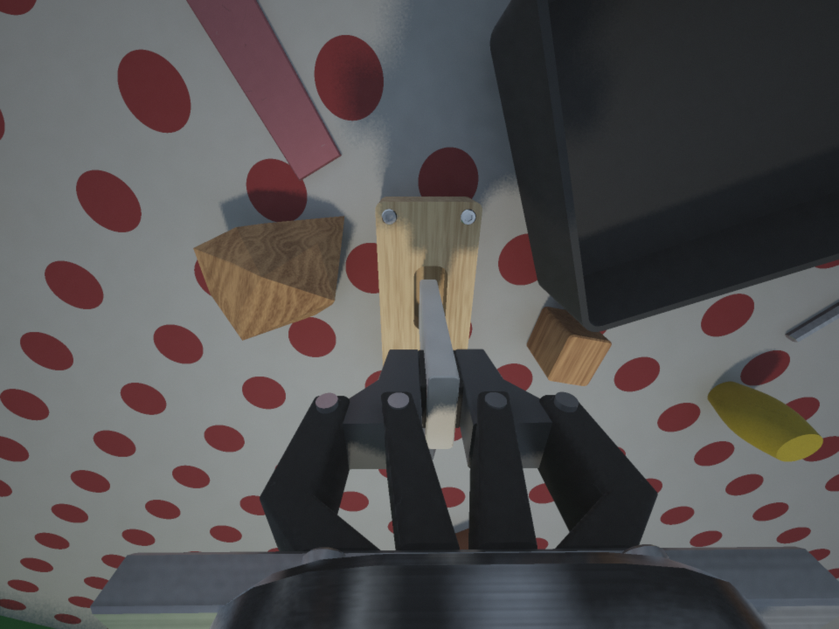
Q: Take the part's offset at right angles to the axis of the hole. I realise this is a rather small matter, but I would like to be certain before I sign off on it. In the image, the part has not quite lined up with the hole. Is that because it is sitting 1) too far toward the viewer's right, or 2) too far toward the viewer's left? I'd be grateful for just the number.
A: 2
